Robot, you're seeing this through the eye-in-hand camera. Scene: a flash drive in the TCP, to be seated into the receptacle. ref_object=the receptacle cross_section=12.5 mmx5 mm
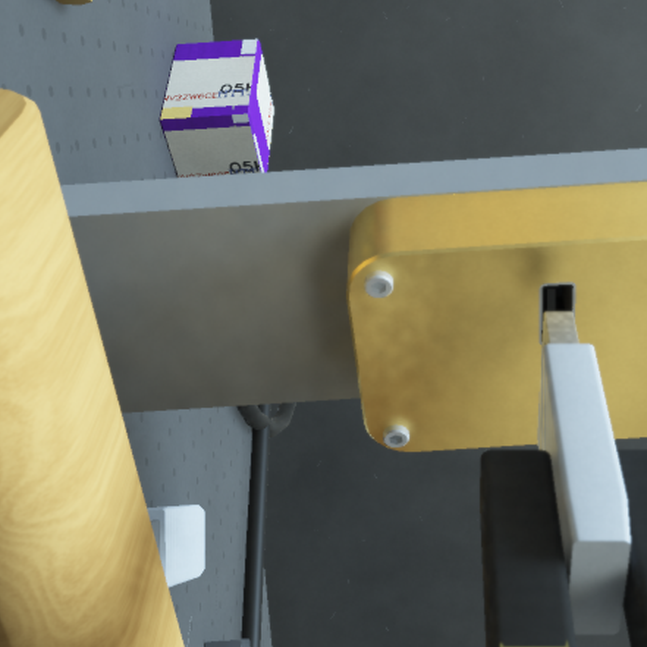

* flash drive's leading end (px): x=556, y=343
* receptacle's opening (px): x=557, y=314
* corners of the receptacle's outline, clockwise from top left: x=542, y=285, x=573, y=283, x=571, y=341, x=541, y=343
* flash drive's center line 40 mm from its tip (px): x=587, y=534
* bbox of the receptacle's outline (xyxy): [541, 283, 573, 343]
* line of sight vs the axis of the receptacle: 41 degrees
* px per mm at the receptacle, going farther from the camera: 4.6
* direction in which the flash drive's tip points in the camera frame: [0.00, -0.51, 0.86]
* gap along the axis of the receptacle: 10 mm
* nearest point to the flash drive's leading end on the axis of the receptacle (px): x=565, y=354
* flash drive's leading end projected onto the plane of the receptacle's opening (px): x=548, y=303
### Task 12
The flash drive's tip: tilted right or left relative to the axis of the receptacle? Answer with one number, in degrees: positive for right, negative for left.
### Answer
1
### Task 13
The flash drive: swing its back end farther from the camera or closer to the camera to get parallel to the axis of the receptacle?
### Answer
farther
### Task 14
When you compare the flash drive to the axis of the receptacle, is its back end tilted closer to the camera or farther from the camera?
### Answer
closer
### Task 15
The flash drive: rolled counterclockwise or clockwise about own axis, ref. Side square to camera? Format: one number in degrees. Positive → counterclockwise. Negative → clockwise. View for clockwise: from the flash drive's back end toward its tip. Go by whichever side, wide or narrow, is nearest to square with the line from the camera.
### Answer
-11
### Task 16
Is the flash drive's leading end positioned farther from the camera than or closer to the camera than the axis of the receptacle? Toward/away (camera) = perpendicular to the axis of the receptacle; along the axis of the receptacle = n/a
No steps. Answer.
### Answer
closer
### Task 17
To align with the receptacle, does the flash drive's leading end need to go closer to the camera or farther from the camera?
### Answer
farther
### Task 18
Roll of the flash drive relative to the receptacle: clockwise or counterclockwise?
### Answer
clockwise
